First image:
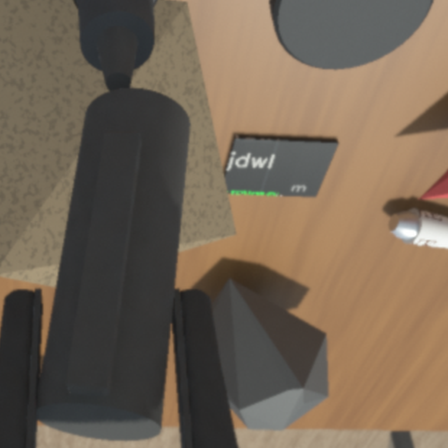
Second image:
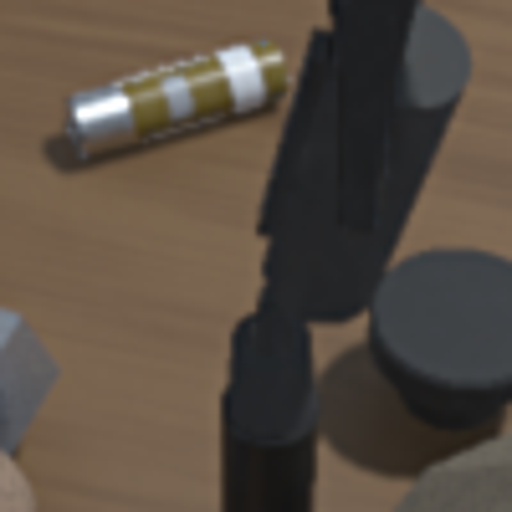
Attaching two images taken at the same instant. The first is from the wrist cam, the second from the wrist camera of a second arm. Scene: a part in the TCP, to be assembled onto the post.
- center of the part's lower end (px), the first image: (137, 121)
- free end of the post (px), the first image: (118, 83)
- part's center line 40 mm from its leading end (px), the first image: (105, 361)
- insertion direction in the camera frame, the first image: [0.00, -0.80, 0.60]
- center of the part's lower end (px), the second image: (319, 275)
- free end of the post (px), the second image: (273, 294)
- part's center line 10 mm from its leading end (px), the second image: (334, 236)
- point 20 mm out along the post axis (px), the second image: (275, 191)
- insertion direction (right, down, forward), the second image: [-0.02, 0.69, 0.73]
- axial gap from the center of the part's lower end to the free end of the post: 2.0 mm
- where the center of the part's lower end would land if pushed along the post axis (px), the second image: (319, 285)
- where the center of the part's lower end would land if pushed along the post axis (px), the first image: (137, 113)
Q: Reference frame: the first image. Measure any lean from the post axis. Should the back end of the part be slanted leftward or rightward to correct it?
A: It should be slanted rightward.
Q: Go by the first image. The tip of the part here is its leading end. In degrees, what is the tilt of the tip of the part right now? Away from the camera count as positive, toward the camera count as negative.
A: -11°
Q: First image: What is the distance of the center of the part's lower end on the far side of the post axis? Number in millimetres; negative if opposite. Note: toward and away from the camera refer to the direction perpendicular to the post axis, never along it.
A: 6.1
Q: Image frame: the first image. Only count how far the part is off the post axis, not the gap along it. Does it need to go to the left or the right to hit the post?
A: left
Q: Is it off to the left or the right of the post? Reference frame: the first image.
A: right
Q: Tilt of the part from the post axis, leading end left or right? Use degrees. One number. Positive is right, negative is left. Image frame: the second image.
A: -9
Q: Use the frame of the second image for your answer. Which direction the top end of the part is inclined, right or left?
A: It is inclined to the right.
